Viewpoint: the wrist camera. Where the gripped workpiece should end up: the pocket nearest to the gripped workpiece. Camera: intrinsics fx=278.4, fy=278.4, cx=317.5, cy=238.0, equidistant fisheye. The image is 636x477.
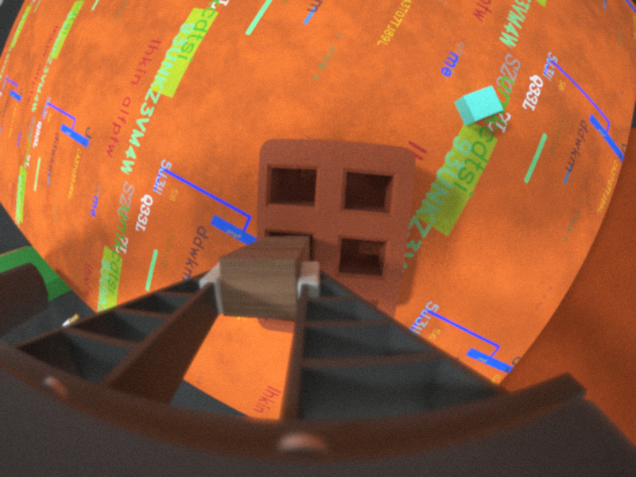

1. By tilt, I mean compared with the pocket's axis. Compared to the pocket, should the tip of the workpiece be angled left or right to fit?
Right.
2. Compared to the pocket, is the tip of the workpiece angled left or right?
Left.
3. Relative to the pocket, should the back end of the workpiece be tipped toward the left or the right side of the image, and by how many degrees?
Toward the left side, 5 degrees
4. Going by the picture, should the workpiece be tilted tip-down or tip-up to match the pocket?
tip-up
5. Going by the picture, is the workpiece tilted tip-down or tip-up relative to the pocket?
tip-down
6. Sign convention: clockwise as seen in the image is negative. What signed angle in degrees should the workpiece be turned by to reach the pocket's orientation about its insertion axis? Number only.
-4
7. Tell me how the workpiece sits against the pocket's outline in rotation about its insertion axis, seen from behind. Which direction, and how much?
Counterclockwise, 4 degrees
